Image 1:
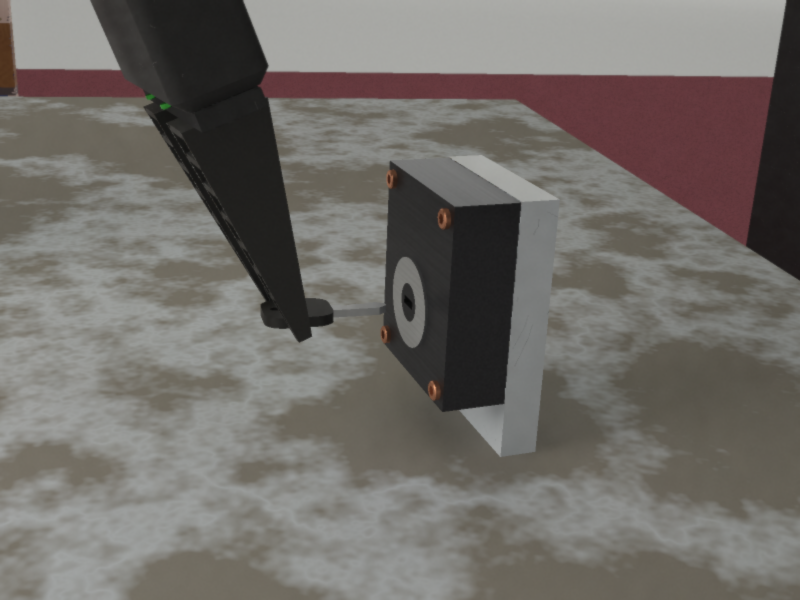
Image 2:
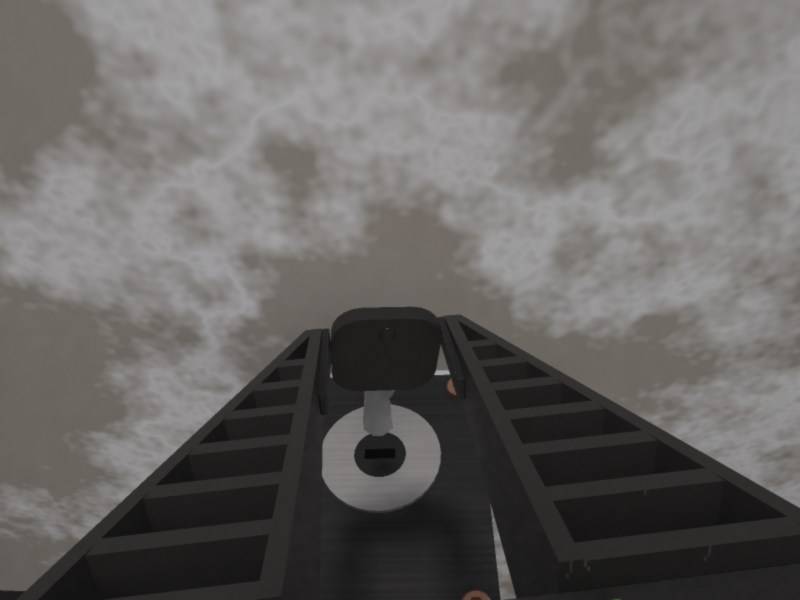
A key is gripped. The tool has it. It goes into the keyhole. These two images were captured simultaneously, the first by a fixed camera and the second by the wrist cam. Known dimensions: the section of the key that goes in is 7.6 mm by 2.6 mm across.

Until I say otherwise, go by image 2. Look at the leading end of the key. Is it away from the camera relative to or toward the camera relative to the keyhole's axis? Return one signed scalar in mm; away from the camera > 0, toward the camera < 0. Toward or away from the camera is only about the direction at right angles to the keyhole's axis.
1.2
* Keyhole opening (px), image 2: [380, 453]
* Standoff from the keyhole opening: 8.5 mm
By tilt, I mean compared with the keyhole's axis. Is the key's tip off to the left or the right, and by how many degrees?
The left, 7°
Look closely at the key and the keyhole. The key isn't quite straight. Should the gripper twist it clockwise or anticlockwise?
clockwise
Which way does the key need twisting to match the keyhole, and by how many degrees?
Clockwise, 6°
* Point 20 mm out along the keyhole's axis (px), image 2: [374, 408]
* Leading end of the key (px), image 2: [377, 431]
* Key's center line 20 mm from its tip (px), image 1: [328, 311]
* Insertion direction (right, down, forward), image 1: [0.94, -0.08, 0.34]
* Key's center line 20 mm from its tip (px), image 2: [382, 381]
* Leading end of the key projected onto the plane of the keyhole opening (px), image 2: [380, 449]
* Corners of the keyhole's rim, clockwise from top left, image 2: [364, 449], [395, 448], [395, 458], [364, 459]
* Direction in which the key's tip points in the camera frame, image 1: [0.97, -0.05, 0.23]
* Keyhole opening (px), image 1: [408, 302]
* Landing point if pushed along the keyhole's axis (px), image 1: [408, 305]
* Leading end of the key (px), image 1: [385, 307]
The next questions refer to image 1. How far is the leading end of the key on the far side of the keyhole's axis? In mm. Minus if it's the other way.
0.4
